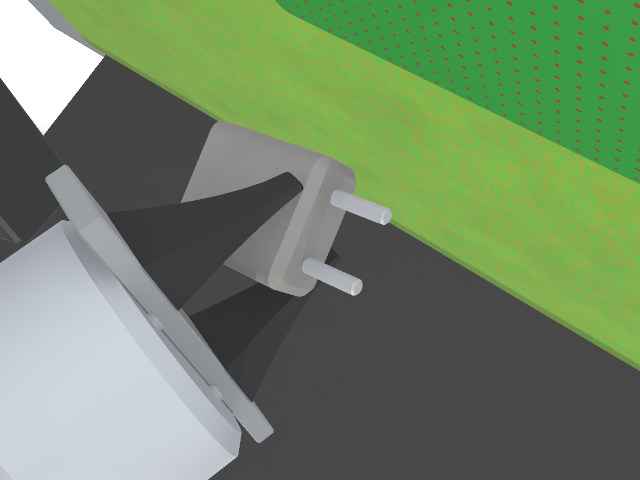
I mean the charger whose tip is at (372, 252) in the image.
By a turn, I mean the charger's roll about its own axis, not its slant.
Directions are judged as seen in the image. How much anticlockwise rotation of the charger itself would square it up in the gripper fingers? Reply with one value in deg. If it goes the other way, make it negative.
-26.9
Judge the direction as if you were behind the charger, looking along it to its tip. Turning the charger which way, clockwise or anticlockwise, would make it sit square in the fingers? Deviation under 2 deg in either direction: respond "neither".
Anticlockwise
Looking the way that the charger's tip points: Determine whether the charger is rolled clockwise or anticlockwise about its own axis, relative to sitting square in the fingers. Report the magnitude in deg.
Clockwise, 26.9 deg
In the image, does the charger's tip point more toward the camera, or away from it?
Toward
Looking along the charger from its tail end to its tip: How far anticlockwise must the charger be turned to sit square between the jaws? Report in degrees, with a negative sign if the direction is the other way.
26.9
